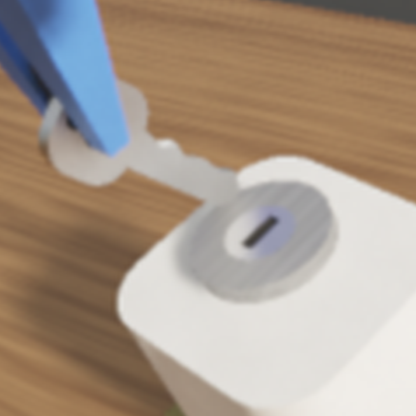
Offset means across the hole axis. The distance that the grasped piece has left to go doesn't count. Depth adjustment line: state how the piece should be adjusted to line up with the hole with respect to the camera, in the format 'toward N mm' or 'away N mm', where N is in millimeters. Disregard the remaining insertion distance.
toward 14.1 mm
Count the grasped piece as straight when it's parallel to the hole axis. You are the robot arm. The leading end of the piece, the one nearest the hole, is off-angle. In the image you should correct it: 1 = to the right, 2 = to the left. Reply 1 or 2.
2
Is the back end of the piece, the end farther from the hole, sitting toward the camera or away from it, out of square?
Toward the camera
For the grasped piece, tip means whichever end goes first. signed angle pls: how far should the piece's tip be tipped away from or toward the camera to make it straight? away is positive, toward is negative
-16°
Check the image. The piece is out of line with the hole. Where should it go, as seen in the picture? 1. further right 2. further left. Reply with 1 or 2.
1
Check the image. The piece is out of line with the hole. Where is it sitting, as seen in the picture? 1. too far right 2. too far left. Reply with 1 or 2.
2
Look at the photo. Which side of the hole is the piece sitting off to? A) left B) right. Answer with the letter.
A
